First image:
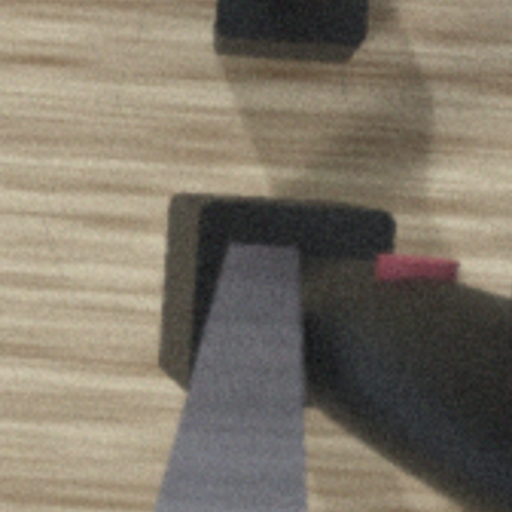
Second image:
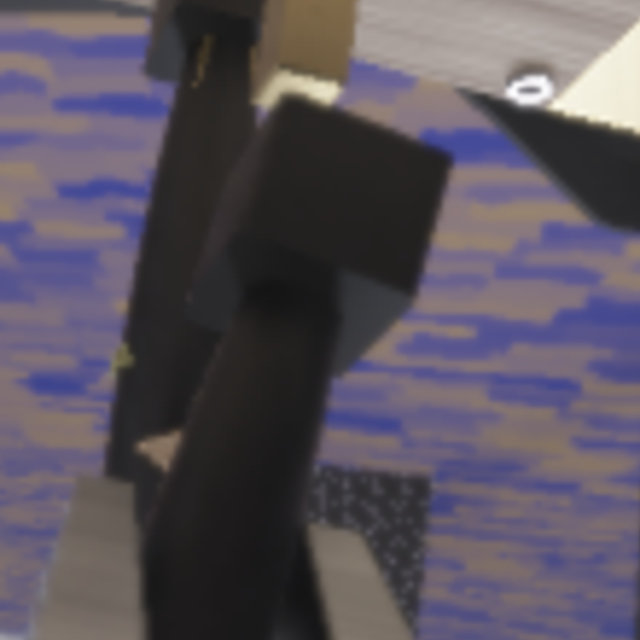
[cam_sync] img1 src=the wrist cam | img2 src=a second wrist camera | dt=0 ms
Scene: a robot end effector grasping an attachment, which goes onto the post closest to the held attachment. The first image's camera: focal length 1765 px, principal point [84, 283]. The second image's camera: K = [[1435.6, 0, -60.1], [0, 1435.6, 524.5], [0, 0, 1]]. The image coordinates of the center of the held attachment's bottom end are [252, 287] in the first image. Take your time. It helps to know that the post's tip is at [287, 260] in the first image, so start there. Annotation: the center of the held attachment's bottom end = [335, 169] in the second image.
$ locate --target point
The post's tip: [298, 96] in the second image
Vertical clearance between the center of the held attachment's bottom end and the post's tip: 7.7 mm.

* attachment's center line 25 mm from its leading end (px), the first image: [328, 323]
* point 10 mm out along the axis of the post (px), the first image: [295, 259]
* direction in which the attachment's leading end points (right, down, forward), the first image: [-0.12, -0.10, 0.99]
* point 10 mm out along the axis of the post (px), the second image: [284, 198]
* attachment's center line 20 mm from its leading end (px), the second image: [273, 367]
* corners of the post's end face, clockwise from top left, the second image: [279, 71], [341, 86], [316, 119], [257, 104]
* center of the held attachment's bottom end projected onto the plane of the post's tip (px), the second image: [345, 89]
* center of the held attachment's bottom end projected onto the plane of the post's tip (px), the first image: [248, 287]
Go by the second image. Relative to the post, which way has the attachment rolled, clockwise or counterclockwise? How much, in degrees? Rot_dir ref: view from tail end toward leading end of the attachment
1° counterclockwise
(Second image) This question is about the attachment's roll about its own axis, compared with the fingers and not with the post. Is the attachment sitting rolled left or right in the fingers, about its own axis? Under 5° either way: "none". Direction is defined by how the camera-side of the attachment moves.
none
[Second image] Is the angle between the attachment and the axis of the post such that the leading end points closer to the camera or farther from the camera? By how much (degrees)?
8° farther
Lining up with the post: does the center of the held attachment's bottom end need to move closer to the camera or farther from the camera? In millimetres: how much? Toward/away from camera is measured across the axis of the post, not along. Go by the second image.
1.4 mm farther
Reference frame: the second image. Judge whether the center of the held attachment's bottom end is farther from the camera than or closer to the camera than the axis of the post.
closer
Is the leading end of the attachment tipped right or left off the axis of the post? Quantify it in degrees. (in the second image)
8° right
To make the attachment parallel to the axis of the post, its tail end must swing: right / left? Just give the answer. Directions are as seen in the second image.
right
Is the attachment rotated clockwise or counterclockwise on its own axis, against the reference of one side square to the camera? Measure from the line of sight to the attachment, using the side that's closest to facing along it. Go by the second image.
clockwise
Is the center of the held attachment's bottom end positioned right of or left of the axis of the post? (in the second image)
right
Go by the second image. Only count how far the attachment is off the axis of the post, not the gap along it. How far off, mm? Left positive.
-3.9 mm
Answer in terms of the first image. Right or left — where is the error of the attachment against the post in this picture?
Left
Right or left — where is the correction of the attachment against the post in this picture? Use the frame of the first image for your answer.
Right
